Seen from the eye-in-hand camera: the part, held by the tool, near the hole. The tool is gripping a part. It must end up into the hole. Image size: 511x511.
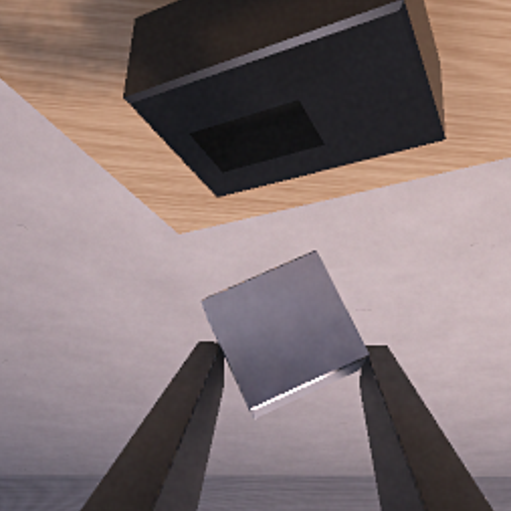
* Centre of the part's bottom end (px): [259, 285]
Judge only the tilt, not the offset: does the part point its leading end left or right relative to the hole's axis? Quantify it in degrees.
27.2° left
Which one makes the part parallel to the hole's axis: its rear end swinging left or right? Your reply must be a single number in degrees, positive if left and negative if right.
+27.2
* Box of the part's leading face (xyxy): [202, 250, 314, 317]
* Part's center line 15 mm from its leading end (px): [289, 348]
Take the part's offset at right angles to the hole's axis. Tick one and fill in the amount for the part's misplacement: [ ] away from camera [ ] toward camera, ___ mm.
Away from camera, 6 mm
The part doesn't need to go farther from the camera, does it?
No, it doesn't.
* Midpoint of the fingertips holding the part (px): [292, 363]
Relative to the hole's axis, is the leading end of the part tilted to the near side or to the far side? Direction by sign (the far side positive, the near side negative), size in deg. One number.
-5.8
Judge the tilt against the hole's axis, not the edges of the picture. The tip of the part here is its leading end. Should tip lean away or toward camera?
away
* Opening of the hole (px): [257, 139]
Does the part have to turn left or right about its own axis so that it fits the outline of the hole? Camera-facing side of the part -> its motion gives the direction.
Left
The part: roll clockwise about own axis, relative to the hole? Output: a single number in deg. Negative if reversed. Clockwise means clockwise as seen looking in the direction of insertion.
+24.2
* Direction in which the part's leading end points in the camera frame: [-0.43, -0.89, 0.19]
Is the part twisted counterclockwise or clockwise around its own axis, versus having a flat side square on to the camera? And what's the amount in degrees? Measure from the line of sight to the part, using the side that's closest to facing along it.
7.3° clockwise
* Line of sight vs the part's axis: 72.1°
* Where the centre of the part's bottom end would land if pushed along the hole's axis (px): [265, 156]
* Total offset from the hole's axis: 6 mm
